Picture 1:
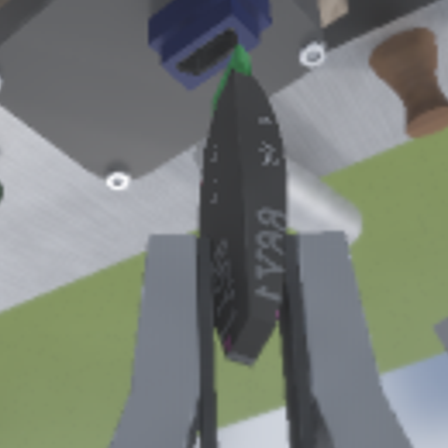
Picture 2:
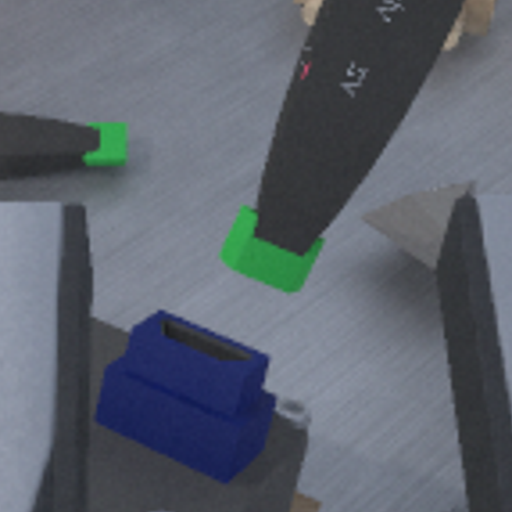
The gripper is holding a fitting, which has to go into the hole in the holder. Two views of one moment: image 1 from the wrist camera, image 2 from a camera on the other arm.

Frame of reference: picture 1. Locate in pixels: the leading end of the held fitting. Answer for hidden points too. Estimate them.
[232, 74]
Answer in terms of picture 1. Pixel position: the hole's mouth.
[210, 54]
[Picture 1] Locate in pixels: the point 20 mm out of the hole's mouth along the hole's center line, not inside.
[212, 117]
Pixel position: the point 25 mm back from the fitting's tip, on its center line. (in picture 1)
[236, 136]
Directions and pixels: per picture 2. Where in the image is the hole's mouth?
[200, 342]
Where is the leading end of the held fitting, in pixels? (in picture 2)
[259, 278]
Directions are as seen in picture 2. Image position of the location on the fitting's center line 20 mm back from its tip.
[318, 156]
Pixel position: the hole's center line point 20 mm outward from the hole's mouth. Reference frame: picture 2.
[228, 222]
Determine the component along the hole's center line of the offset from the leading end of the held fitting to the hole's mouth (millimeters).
13.0
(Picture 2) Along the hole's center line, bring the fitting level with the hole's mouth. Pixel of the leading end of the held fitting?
[240, 355]
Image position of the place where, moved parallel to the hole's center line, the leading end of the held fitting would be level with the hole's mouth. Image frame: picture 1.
[230, 34]
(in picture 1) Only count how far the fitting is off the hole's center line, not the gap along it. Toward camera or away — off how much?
4.7 mm toward the camera.
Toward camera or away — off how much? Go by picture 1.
4.7 mm toward the camera.
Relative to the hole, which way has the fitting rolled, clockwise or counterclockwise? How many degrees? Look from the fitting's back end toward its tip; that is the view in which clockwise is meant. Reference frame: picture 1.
28 deg counterclockwise
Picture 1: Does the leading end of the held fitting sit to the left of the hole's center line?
no
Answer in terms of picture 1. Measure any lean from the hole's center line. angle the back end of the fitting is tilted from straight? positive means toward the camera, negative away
+14°
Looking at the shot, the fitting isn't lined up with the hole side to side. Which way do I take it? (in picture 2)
Left
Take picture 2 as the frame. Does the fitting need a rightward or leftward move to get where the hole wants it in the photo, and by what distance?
Leftward, 6.4 mm
